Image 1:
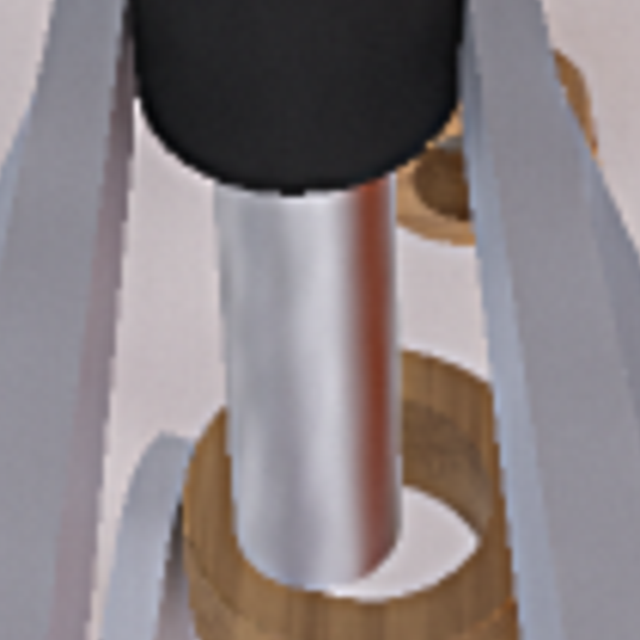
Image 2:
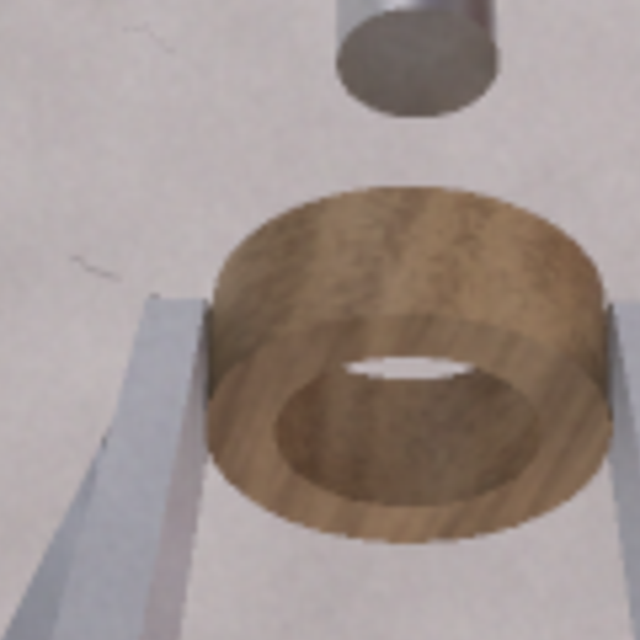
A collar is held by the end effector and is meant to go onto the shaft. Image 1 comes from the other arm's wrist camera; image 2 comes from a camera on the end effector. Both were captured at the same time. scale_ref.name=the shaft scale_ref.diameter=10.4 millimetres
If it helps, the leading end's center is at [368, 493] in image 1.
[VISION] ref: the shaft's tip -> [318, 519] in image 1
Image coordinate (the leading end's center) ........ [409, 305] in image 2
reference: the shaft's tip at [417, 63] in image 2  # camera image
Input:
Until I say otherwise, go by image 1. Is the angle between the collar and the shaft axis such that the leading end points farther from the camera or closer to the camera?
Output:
Closer
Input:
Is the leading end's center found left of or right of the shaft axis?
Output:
Right
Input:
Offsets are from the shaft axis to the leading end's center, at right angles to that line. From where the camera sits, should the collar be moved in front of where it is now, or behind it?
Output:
in front
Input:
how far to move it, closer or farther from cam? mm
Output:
closer, 10.6 mm
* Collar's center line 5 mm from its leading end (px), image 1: [369, 539]
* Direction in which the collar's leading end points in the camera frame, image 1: [-0.03, -0.80, -0.59]
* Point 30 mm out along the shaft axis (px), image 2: [426, 457]
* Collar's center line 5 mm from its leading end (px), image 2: [408, 370]
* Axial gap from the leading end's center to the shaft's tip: 10.6 mm
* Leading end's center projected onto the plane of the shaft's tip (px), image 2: [407, 178]
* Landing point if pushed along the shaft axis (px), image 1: [365, 383]
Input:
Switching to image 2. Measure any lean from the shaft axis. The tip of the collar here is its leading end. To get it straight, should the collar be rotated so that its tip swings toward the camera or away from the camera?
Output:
Away from the camera
